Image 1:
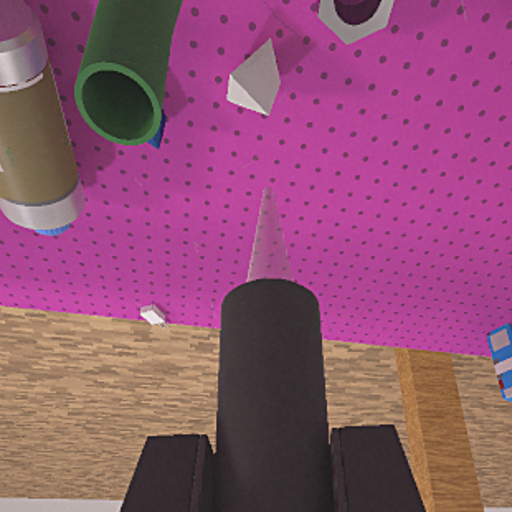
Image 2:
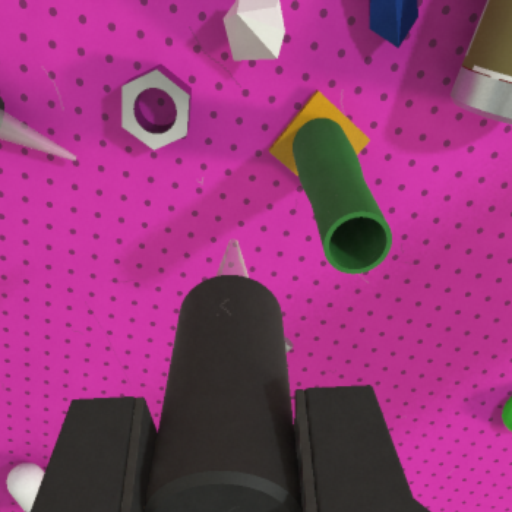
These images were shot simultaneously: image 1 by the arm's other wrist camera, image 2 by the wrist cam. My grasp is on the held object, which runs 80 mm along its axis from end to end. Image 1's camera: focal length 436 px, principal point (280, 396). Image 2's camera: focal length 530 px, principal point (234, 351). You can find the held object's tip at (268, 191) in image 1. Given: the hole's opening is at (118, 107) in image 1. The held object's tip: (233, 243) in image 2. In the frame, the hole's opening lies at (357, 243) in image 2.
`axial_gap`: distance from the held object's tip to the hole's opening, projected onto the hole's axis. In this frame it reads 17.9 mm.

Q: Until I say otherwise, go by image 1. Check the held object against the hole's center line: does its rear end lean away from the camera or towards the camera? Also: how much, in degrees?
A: 0.0°
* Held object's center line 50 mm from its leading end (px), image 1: (271, 382)
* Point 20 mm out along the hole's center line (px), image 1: (106, 166)
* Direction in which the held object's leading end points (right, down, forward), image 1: [-0.02, -0.91, 0.42]
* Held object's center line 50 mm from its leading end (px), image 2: (228, 373)
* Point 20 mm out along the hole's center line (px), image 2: (371, 279)
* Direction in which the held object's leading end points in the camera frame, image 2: [0.02, -0.60, 0.80]
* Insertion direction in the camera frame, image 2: [0.02, -0.60, 0.80]
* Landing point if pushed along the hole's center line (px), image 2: (234, 214)
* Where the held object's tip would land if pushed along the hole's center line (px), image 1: (267, 140)
